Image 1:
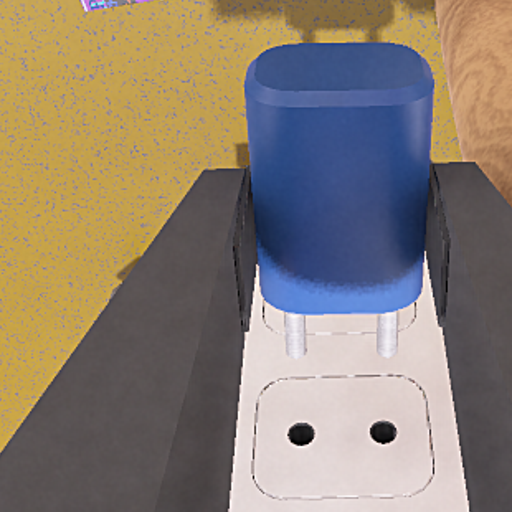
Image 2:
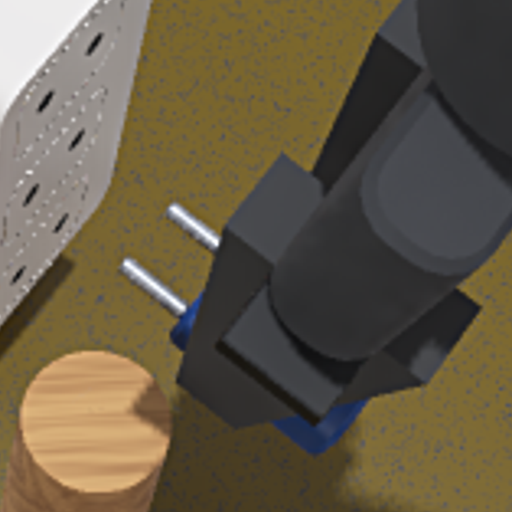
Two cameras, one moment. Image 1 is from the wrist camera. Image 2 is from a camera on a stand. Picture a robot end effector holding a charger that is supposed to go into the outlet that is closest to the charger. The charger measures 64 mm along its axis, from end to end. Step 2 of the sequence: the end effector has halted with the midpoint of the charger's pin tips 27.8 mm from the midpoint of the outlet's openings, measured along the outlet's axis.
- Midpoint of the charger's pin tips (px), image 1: (341, 352)
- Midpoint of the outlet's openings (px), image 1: (342, 433)
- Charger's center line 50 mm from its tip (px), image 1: (339, 141)
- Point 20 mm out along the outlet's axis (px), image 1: (340, 380)
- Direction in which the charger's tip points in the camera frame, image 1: [0.02, 0.84, 0.55]
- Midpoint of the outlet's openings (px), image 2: (53, 167)
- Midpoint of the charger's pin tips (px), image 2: (145, 234)
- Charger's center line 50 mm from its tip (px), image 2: (311, 366)
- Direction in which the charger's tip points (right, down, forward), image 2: [-0.77, -0.62, 0.15]
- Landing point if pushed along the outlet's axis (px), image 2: (52, 171)
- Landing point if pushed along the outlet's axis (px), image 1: (344, 428)

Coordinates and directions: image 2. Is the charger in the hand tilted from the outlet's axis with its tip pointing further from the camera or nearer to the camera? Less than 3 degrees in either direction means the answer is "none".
Nearer

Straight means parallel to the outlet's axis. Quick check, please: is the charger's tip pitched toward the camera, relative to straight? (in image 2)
Yes

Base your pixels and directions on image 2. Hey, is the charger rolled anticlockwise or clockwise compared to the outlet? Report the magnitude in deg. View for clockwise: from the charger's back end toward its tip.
0 degrees

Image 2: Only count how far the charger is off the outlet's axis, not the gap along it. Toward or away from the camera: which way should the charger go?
Toward the camera

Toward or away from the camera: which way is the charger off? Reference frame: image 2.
Away from the camera

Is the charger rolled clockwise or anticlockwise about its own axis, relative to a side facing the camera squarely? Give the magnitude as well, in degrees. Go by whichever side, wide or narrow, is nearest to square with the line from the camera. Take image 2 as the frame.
Clockwise, 25 degrees

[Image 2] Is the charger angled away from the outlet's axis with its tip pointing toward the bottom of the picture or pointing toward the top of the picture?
Up

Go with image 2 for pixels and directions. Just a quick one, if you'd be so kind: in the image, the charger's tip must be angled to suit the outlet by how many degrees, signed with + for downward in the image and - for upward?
+4°
